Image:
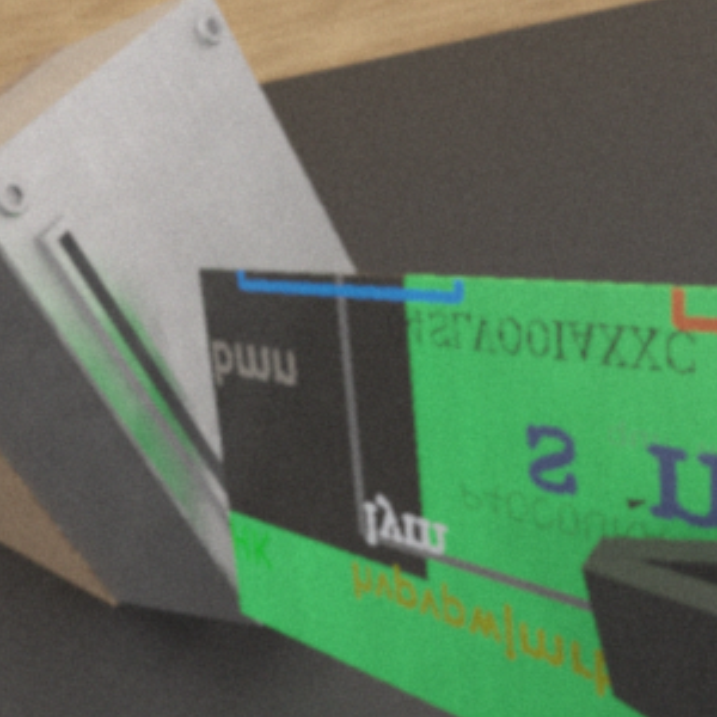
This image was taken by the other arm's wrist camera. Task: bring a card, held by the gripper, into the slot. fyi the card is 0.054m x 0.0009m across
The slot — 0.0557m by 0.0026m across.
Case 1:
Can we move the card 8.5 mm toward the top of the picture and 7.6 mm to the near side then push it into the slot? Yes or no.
No. Swing the card's back end 9 degrees toward the top of the picture and 8 degrees to the far side, pivoting on its leading end. Turn it 26 degrees counterclockwise, as seen from its back end. Then make that move, and guide it straight in.
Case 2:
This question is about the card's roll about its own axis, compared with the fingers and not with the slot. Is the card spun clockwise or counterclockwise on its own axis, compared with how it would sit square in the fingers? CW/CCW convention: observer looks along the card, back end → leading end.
Clockwise
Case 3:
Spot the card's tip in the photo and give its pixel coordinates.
(222, 446)
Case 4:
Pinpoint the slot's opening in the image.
(165, 390)
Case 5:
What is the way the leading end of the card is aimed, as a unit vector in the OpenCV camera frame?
[-0.58, -0.13, 0.80]
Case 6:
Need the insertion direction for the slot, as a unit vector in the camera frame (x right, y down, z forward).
[-0.70, 0.03, 0.72]
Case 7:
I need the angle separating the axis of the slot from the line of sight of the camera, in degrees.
41 degrees
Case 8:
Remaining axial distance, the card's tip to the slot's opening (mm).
3.8 mm
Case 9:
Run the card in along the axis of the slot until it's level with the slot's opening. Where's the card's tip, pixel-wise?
(204, 446)
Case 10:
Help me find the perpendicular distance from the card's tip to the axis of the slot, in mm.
11.4 mm
